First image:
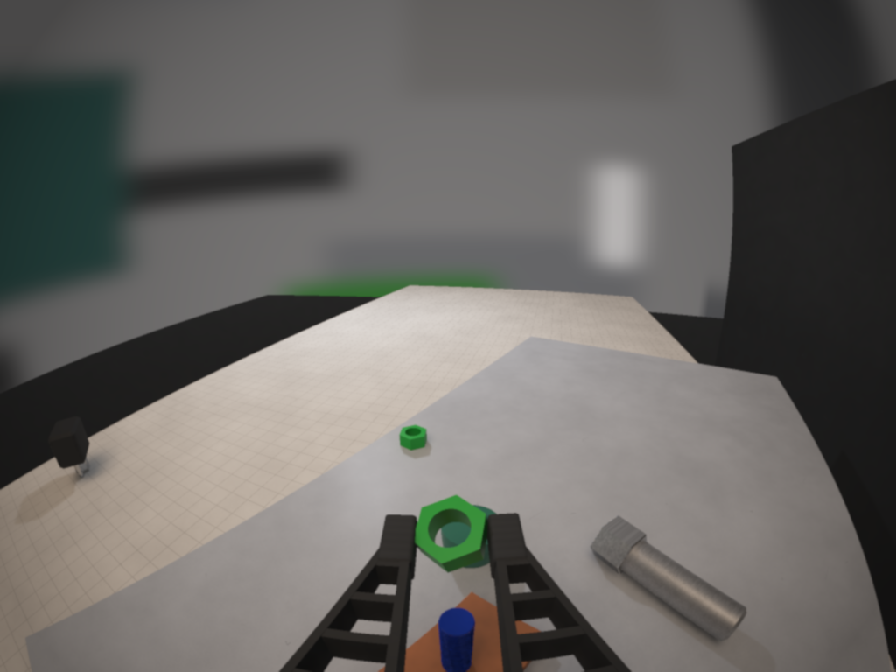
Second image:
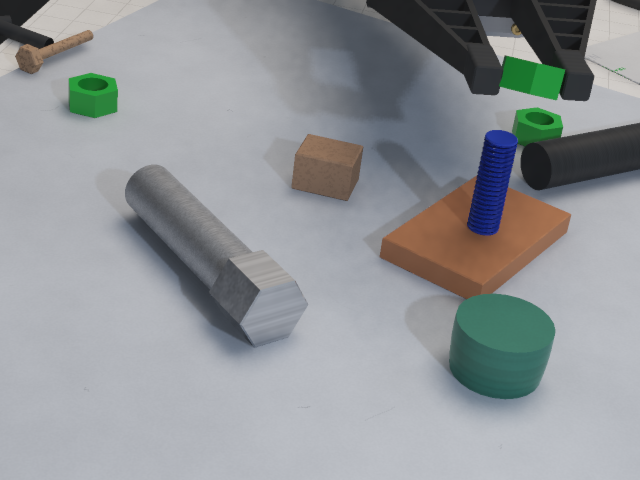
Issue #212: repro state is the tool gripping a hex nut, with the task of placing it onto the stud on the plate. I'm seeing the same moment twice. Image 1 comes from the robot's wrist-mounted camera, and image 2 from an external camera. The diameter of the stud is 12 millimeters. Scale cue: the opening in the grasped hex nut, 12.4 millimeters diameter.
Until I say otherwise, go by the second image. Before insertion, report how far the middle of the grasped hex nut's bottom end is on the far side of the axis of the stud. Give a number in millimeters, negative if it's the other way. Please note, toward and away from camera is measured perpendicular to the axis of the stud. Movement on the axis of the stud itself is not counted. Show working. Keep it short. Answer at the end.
The second image: lower end at x=526, y=92, stud at x=501, y=137
The first image: lower end at x=455, y=540, stud at x=456, y=621
Let g be the gap along the axis, d the offset away from the second image's camera, and s the offset to the right in the second image
s ≈ 5.0 mm
In the second image it looks 15.6 mm out along the axis: 0.9 g + 0.44 d = 15.6
In the first image it looks 25.7 mm out along the axis: 0.49 g - 0.84 d + 0.25 s = 25.7
Solving: g = 24.6 mm, d = -14.8 mm
Answer: -14.8

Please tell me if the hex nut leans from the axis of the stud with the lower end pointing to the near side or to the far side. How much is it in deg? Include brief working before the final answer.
If it were straight, the hex nut would be seen about 66° from end-on
It's seen about 89° from end-on
Its tail end leans 89 - 66 = 23° to the far side, so its lower end points to the near side
Answer: 23° to the near side

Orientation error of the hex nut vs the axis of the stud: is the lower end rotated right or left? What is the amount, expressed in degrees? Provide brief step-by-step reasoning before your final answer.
Lower end at x=526, y=92
10 mm back along its center line: x=534, y=62
If it were straight, that would be at x=532, y=64
The difference has a component of 1.5 px right
At about 3.11 px/mm, that's 1.5 / 3.11 = 0.5 mm
Its tail end leans asin(0.5 / 10) = 3° that way, so its lower end points left
Answer: 3° left
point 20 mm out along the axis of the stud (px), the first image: x=456, y=588
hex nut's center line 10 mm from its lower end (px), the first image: x=449, y=528
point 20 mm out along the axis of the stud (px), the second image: x=512, y=84
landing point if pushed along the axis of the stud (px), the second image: x=512, y=158
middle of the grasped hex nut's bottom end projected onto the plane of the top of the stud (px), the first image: x=455, y=584
